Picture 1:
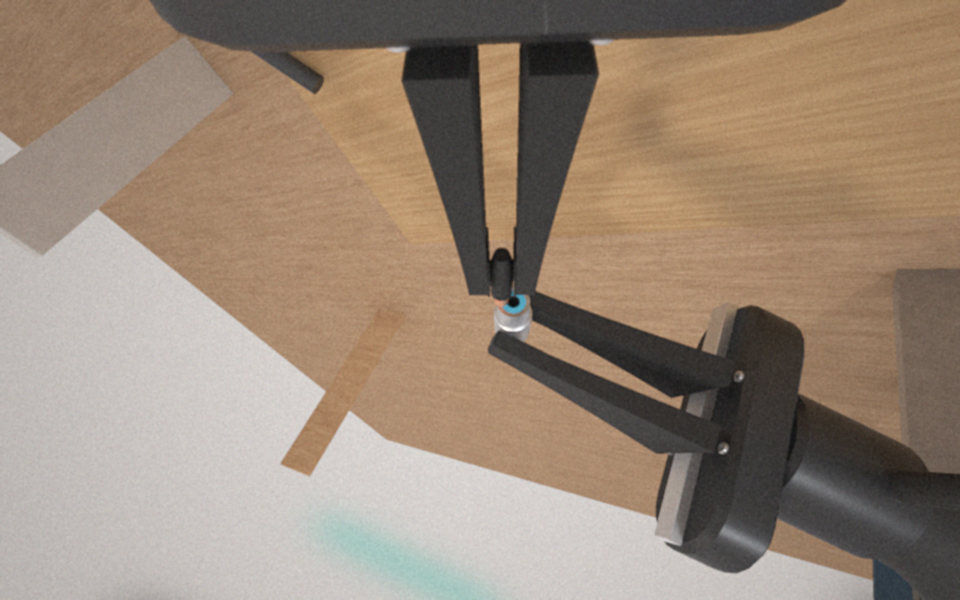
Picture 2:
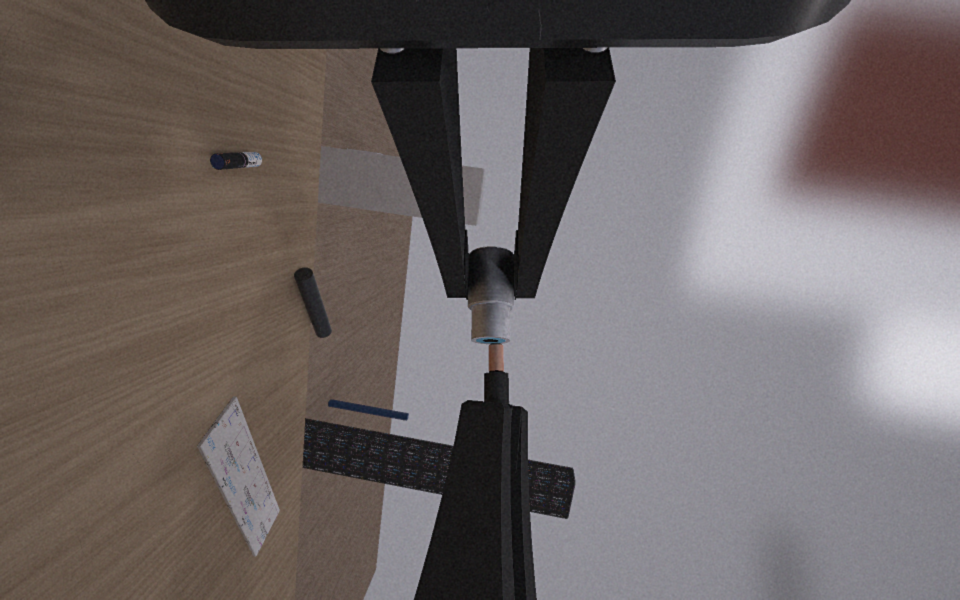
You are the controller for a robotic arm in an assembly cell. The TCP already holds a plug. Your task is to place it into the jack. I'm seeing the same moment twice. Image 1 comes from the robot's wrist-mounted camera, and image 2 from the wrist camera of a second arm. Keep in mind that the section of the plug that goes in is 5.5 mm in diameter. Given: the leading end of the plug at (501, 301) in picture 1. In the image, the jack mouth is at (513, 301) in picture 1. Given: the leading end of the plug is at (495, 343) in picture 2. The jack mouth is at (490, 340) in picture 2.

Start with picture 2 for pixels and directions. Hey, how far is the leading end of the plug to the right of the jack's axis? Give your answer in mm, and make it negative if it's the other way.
+1.9

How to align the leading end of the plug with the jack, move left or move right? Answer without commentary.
Left

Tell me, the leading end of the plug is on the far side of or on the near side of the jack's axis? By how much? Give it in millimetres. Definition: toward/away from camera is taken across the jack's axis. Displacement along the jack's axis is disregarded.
4.7 mm to the far side

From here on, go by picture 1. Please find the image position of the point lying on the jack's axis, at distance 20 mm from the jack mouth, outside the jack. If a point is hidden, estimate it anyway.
(514, 280)

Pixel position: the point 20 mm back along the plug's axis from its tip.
(501, 281)

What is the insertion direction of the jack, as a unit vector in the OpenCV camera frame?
[0.05, 0.41, 0.91]

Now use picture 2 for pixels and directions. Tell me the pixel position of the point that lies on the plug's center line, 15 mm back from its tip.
(496, 384)

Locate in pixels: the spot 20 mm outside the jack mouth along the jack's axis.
(490, 397)

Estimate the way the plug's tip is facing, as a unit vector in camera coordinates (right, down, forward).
[0.00, -0.95, 0.30]

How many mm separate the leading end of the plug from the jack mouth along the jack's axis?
0.2 mm

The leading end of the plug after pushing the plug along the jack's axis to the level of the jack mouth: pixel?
(495, 343)

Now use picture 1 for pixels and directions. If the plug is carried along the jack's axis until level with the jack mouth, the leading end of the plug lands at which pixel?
(501, 301)
